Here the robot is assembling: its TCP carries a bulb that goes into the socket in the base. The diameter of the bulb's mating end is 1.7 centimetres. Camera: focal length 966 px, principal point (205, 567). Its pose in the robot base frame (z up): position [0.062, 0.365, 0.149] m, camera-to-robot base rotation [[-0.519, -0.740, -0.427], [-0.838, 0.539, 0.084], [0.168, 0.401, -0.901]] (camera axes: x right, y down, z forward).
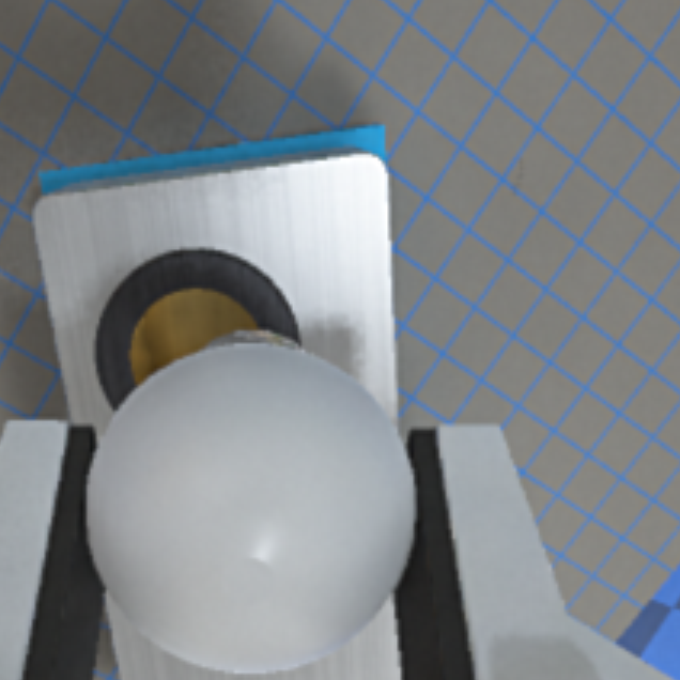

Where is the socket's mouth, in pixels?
(197, 358)

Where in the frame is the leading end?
(251, 398)

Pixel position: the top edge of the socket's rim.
(197, 289)

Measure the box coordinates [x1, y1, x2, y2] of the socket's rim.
[130, 289, 264, 423]

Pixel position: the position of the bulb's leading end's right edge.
(316, 399)

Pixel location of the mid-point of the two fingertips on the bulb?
(249, 485)

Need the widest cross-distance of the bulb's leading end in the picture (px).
130 px

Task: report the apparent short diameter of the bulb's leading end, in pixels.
126 px

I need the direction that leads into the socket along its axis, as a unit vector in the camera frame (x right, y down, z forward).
[0.05, -0.43, 0.90]

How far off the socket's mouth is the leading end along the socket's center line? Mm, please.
Unclear from nearly end-on: about 7 to 20 mm. A look from the side would help.

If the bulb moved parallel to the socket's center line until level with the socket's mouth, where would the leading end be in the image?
(251, 370)

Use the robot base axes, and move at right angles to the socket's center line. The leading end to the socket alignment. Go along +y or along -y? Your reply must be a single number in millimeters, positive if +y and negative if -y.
5.1

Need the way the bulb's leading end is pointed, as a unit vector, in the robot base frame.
[-0.09, -0.20, -0.98]

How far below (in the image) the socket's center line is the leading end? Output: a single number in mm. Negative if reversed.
1.6

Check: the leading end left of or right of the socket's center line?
right

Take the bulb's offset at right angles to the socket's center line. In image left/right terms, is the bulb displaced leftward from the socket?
No

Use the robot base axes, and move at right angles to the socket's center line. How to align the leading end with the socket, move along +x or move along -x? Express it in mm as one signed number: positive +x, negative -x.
5.0

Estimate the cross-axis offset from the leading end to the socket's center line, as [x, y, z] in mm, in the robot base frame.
[5.0, 5.1, -1.5]

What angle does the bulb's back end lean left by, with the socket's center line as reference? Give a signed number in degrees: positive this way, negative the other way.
0

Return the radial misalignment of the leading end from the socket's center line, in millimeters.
7.3 mm

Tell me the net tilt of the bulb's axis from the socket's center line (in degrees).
0°
